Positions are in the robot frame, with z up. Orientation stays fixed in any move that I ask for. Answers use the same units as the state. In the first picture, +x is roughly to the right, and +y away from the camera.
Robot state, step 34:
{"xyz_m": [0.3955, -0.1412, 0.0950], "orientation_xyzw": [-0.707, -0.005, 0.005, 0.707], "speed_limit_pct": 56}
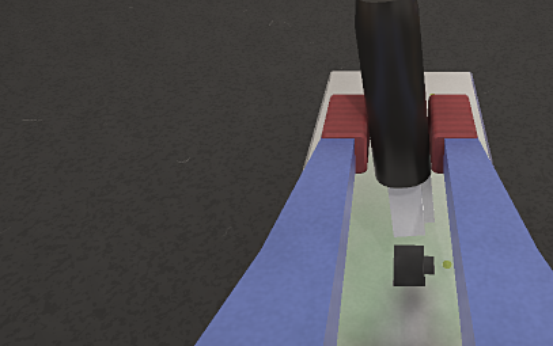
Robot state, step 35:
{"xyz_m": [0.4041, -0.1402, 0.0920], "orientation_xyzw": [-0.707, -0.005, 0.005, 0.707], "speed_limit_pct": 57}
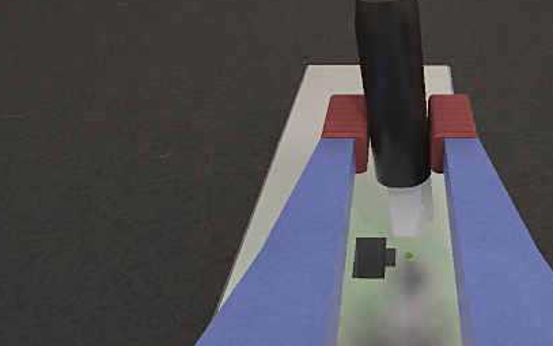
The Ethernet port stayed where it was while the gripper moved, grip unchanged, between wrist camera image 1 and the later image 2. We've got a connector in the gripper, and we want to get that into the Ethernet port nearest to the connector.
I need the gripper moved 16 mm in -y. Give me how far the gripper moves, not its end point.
[0.0000, -0.0160, 0.0000]
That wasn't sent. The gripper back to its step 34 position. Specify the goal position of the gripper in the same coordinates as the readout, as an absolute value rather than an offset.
[0.3955, -0.1412, 0.0950]
